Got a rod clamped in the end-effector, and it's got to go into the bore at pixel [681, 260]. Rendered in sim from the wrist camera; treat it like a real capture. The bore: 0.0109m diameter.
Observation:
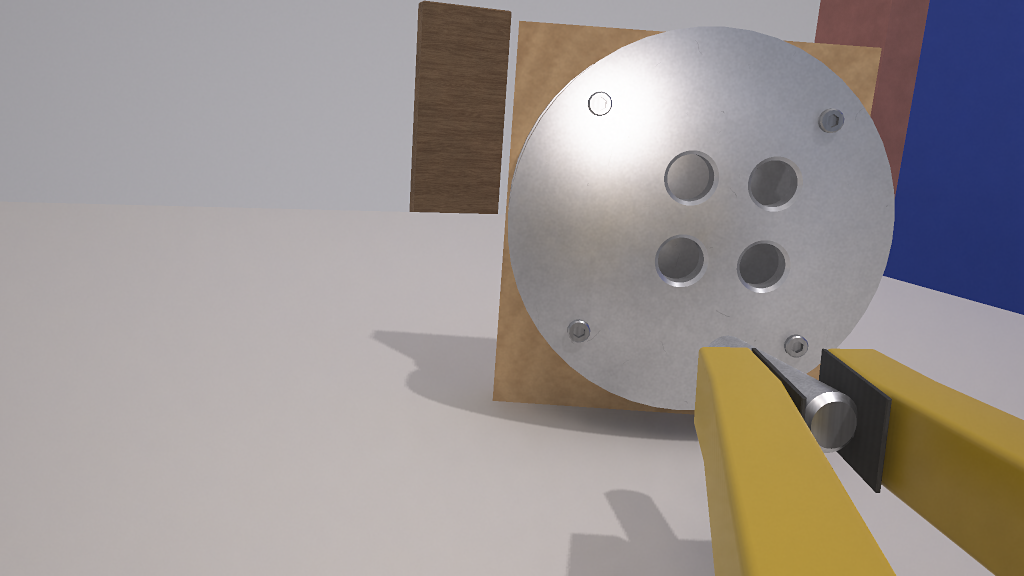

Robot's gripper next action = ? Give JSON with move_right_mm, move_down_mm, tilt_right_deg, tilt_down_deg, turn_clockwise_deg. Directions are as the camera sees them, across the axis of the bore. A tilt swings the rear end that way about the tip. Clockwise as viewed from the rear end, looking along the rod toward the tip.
{"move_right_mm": 0.3, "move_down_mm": -10.9, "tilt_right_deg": -10, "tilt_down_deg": 3, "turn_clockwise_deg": 0}
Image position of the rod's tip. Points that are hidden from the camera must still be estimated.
(723, 358)
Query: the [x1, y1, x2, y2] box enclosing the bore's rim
[658, 238, 704, 283]
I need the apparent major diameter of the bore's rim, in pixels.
47
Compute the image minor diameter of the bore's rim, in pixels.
44
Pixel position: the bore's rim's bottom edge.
(680, 283)
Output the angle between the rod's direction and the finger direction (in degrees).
10
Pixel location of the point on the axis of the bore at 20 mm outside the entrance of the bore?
(701, 278)
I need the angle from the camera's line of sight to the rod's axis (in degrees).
28
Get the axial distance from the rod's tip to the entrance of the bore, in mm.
41.5
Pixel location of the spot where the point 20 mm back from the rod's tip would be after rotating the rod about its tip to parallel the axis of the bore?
(755, 395)
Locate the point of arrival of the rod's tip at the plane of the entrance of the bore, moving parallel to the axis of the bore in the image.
(678, 305)
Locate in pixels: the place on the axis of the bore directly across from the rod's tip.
(728, 302)
